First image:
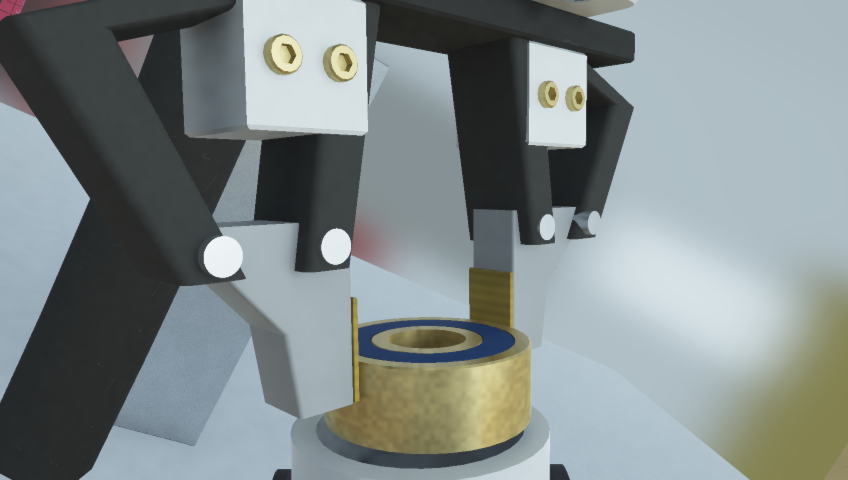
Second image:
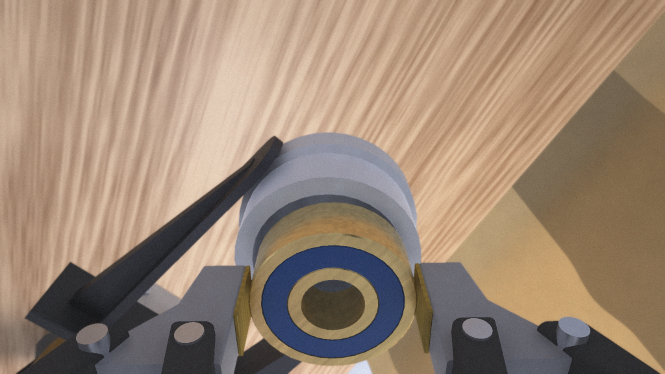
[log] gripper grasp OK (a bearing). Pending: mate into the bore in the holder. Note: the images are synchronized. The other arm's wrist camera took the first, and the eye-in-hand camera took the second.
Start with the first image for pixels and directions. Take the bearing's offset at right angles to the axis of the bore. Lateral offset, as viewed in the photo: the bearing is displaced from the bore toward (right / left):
Right
